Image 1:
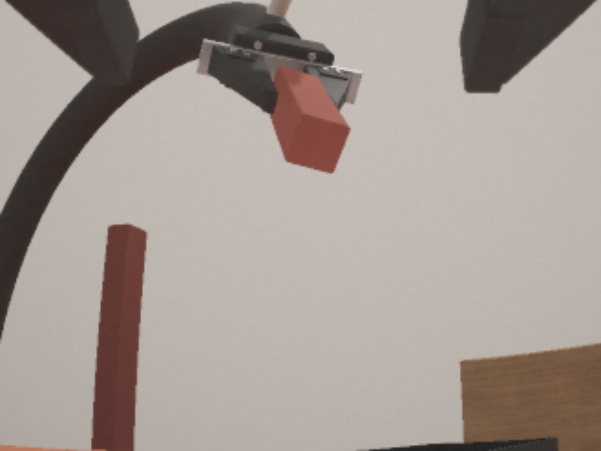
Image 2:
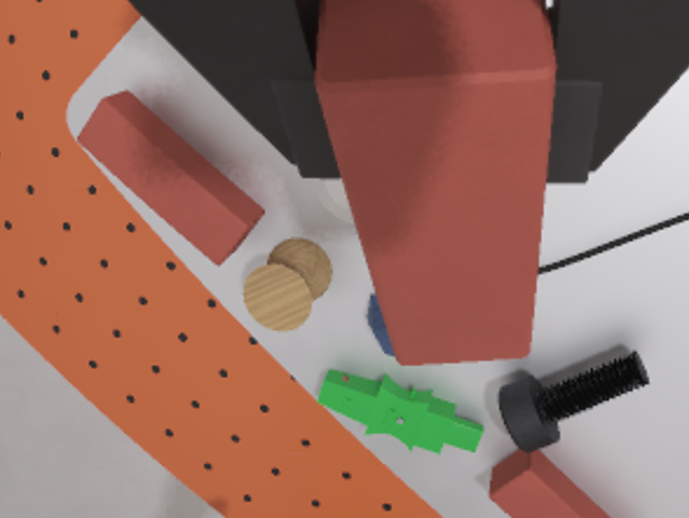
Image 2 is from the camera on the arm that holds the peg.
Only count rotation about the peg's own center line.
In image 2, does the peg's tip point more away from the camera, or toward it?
Away

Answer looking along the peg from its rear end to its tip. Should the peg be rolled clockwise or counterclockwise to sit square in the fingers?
Clockwise

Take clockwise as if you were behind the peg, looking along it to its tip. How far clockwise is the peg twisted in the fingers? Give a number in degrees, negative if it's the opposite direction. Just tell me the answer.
-6

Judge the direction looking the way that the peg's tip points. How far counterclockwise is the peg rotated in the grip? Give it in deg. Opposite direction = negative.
6
